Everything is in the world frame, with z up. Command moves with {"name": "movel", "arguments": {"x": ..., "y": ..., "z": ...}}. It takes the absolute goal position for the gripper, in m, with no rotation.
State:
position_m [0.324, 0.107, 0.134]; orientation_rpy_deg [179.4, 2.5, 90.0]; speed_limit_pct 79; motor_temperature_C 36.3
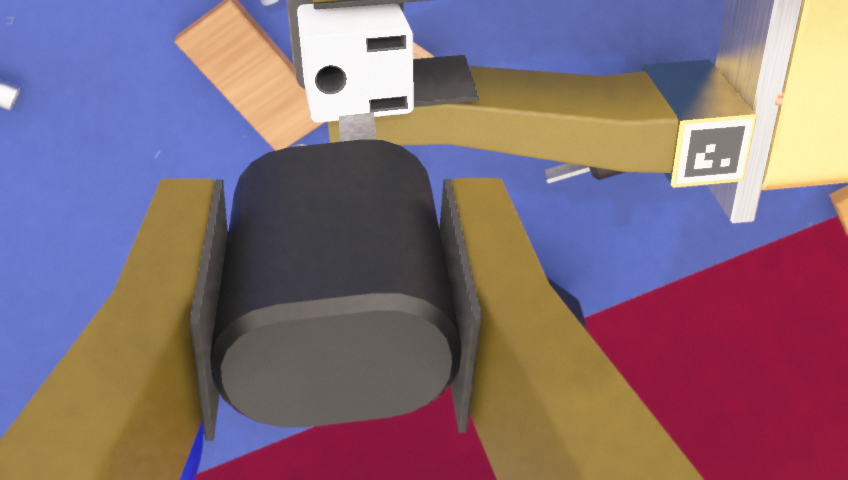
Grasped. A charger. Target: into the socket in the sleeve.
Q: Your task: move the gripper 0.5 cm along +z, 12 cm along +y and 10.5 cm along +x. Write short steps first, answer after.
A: Now at [0.324, 0.107, 0.134]
Move by [0.105, 0.120, 0.005]
x: 0.324 + 0.105 = 0.429
y: 0.107 + 0.120 = 0.227
z: 0.134 + 0.005 = 0.139
Answer: {"name": "movel", "arguments": {"x": 0.429, "y": 0.227, "z": 0.139}}
